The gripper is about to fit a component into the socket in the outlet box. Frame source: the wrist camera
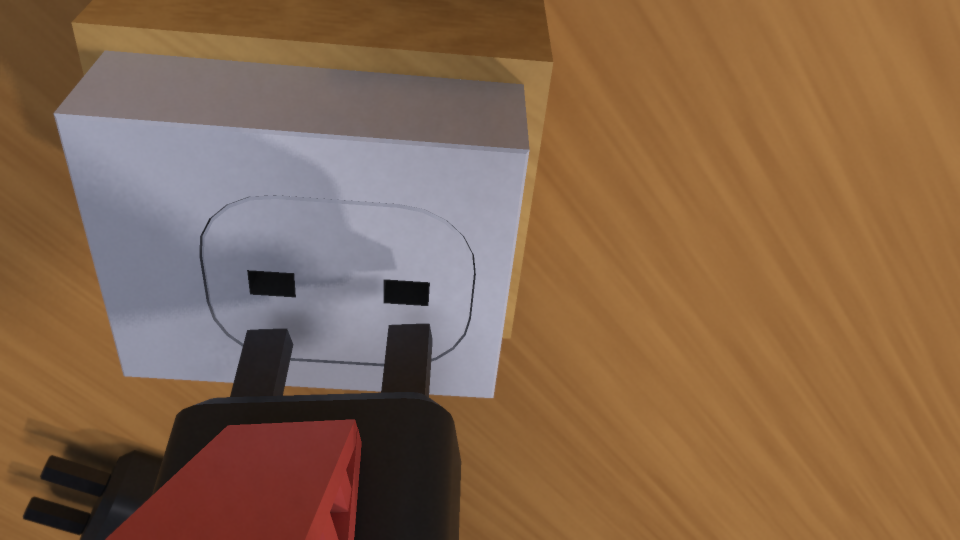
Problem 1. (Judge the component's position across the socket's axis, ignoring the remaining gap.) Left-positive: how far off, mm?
-1.5 mm
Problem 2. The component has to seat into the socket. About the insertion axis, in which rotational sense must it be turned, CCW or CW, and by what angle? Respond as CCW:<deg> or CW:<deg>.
CW:9
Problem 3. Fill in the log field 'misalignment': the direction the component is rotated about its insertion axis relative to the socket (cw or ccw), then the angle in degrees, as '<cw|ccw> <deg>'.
ccw 9
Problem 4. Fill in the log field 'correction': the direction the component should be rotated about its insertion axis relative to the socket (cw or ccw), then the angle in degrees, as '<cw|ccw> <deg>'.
cw 9
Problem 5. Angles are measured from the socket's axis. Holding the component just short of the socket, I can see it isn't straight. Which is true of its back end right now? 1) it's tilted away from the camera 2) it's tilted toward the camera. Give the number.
1
